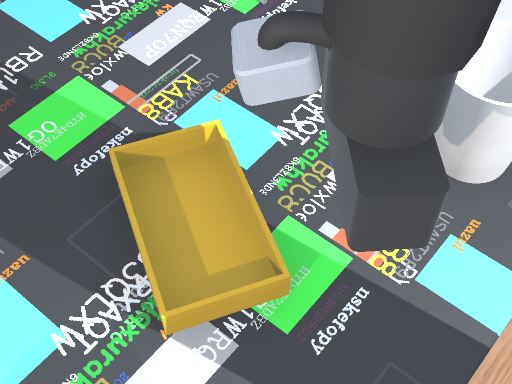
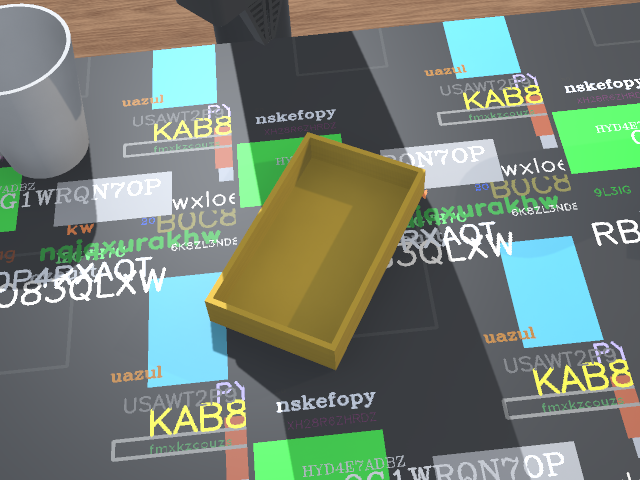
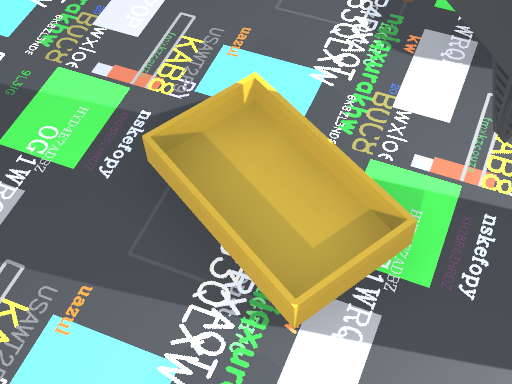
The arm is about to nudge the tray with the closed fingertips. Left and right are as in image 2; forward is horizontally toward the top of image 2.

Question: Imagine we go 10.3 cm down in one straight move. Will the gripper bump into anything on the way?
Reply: Yes.
